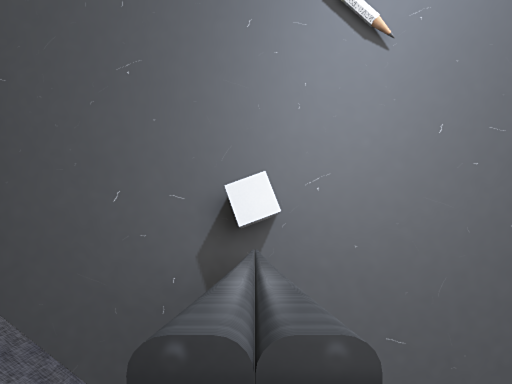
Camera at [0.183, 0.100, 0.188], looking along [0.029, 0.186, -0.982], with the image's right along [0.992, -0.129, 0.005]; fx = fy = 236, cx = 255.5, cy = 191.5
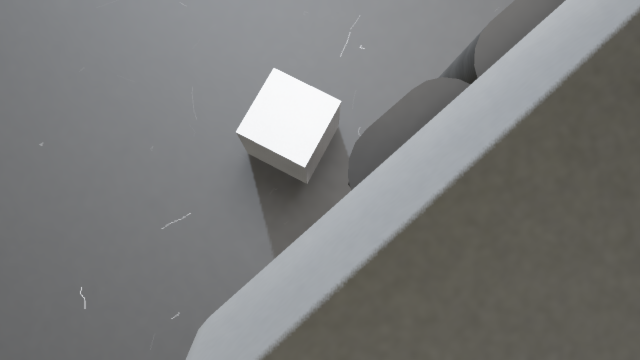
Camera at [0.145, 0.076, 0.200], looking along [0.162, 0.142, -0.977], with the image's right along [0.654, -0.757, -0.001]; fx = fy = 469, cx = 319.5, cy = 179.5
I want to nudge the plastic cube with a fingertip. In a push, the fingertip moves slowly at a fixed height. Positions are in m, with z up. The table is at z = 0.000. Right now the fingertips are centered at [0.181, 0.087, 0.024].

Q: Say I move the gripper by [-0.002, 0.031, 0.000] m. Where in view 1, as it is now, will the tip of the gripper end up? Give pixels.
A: [246, 212]

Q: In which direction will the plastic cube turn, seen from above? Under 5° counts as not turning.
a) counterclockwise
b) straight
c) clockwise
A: c

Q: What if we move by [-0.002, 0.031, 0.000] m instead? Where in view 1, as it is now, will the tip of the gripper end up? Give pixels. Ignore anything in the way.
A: [246, 212]
